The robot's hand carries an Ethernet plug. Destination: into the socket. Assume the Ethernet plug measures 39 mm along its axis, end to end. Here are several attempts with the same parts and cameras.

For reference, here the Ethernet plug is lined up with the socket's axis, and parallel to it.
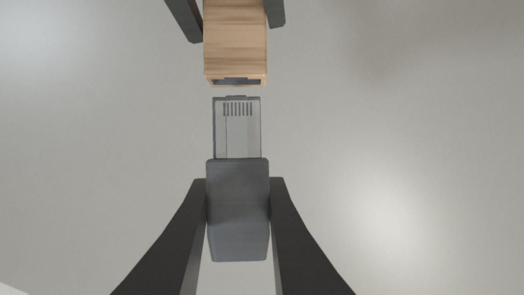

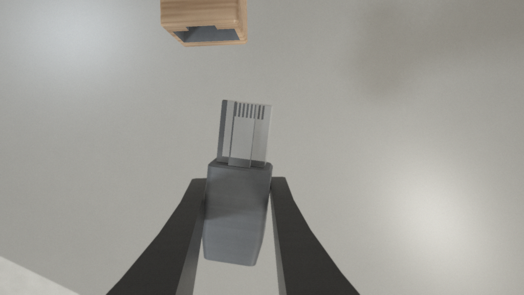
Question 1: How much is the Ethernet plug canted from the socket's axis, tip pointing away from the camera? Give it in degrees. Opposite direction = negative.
-9.2

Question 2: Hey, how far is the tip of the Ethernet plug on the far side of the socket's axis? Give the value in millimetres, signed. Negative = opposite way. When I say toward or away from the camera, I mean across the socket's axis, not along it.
12

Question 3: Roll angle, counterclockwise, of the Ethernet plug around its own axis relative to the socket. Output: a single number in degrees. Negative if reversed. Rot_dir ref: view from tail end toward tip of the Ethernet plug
-0.2

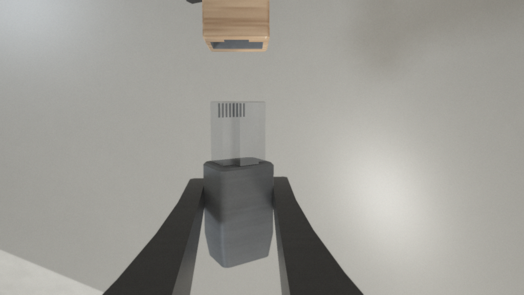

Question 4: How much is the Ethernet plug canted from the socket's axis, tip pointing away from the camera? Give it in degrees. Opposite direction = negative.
-4.2

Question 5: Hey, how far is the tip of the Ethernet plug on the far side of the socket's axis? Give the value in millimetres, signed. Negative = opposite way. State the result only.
0

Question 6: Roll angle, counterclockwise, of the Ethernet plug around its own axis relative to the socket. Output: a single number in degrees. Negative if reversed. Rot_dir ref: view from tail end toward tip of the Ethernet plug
-30.3

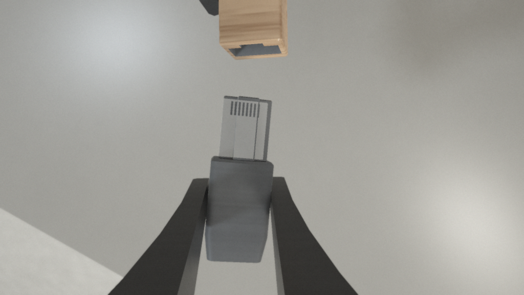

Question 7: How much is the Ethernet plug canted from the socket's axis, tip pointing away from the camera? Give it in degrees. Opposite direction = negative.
-1.8

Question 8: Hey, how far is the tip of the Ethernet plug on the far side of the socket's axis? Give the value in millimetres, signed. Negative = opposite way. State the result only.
1

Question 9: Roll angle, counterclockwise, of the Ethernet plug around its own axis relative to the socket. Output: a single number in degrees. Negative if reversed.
-18.2

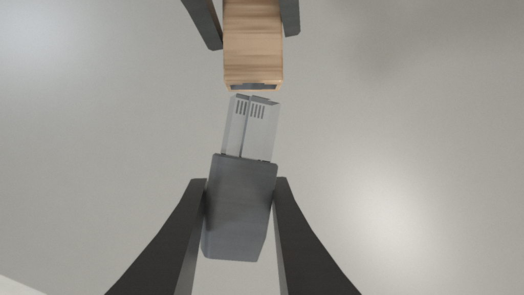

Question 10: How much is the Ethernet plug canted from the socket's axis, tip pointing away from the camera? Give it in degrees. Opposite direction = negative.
1.8

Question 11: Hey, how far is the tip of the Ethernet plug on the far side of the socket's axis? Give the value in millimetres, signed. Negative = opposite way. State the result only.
-4

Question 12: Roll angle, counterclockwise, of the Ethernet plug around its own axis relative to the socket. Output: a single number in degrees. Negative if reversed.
-16.0

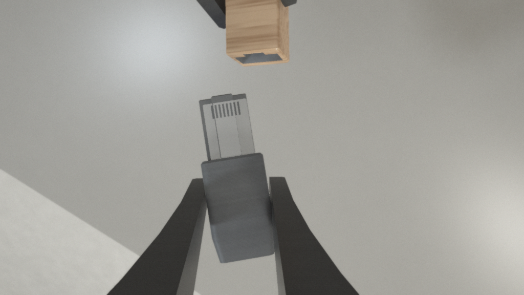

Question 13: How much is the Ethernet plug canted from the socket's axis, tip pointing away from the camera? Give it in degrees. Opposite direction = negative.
3.0

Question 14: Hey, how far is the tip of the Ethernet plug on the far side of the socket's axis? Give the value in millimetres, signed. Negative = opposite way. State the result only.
-8

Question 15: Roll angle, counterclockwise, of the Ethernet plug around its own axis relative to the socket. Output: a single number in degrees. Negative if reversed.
-18.2

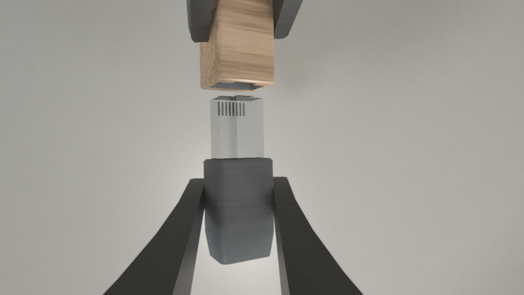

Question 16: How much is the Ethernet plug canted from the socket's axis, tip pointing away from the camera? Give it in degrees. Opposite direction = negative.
-0.2

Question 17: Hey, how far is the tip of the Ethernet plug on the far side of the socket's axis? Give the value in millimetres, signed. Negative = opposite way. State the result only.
0

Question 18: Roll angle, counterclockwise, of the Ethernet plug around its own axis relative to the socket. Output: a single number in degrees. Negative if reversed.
0.0
